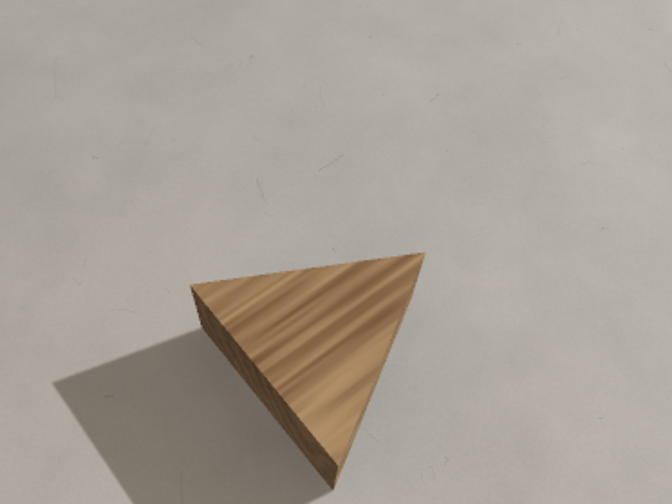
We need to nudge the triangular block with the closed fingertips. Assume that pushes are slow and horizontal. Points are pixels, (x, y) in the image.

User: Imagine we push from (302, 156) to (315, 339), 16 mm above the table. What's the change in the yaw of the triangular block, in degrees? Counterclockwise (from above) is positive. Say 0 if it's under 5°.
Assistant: 0
